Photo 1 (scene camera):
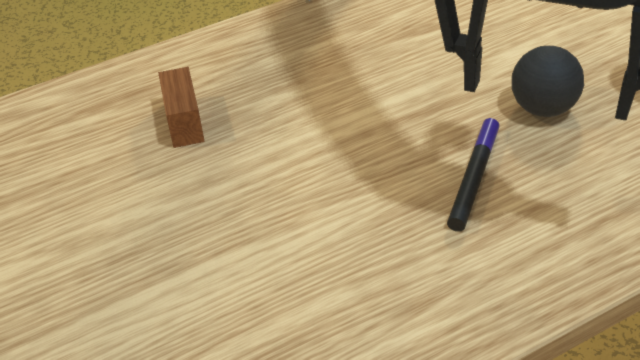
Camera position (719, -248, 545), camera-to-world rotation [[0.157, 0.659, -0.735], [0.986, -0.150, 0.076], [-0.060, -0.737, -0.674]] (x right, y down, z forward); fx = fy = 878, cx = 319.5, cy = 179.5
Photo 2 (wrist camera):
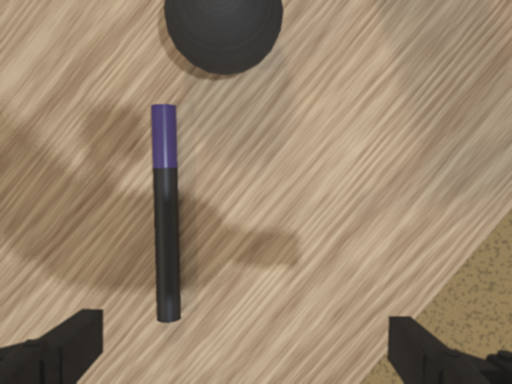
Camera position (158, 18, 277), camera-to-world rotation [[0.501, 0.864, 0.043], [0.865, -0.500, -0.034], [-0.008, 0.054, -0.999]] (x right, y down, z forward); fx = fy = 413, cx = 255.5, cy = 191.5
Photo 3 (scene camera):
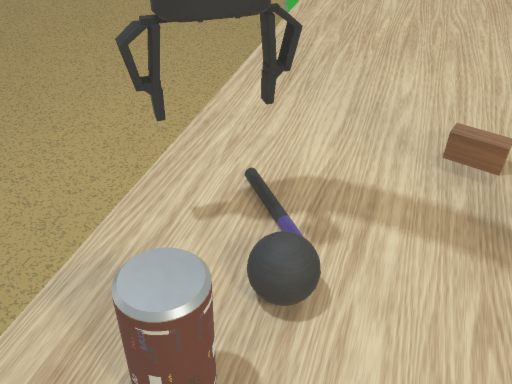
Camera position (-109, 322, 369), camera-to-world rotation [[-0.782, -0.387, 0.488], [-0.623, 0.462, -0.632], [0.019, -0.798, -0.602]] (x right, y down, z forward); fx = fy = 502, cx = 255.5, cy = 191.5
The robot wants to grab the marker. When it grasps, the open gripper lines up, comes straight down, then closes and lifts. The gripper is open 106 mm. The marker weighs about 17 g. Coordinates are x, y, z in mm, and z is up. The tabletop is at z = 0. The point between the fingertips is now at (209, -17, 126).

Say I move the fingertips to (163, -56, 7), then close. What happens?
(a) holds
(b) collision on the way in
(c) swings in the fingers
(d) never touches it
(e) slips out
a

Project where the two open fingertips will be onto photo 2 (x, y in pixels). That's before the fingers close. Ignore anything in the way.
(86, 230) and (246, 233)

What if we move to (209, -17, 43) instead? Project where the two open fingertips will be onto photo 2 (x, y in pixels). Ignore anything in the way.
(158, 274) and (342, 278)
